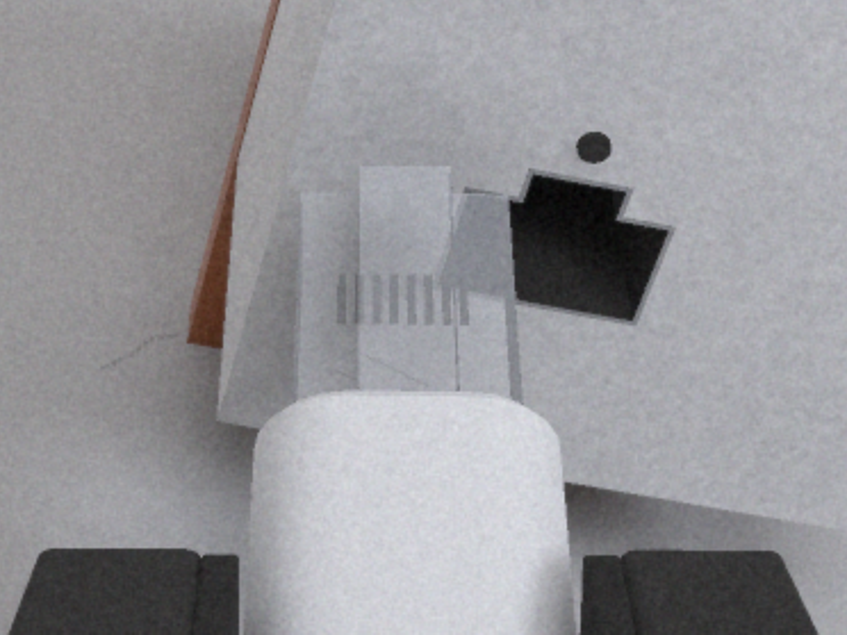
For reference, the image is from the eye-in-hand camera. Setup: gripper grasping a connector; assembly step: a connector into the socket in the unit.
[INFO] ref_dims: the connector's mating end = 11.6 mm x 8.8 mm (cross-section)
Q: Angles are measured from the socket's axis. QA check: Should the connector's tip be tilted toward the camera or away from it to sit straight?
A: The tip should be tilted 8° away from the camera.
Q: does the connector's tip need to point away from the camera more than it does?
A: yes
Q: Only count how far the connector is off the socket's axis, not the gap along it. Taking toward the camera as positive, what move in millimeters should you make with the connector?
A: -6.3 mm
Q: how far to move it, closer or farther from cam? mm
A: farther, 6.3 mm
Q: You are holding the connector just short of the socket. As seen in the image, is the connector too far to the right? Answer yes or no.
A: No
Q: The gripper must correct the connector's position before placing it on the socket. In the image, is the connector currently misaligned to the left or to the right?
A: To the left
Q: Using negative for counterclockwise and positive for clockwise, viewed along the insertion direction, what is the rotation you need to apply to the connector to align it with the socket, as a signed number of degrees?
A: +13°
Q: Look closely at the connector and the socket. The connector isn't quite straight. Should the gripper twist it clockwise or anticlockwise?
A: clockwise
